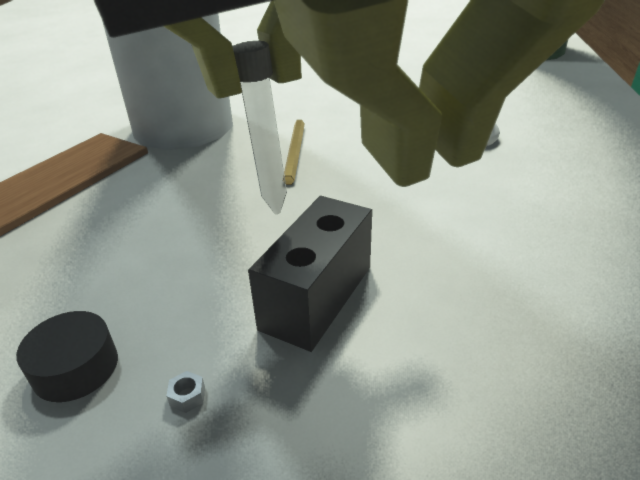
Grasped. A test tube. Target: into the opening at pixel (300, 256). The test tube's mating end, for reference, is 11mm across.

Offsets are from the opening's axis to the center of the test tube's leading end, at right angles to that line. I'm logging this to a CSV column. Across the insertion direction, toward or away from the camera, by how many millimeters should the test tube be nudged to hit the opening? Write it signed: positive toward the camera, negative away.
21.5
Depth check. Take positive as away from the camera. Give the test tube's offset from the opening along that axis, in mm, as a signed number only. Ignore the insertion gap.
+21.5
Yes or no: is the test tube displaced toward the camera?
No
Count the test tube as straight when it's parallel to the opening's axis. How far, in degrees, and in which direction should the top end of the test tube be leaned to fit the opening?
3° to the right
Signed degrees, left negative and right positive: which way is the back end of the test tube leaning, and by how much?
-3°
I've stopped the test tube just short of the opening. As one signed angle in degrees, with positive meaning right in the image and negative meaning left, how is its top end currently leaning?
-3°
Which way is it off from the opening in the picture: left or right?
Left
